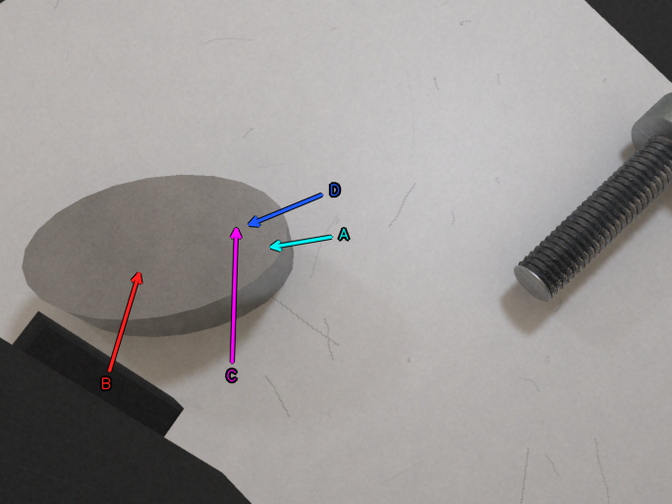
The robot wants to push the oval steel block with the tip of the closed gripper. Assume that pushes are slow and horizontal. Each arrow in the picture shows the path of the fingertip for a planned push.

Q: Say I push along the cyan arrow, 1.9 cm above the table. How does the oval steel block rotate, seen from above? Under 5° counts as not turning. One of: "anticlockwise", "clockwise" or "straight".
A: straight
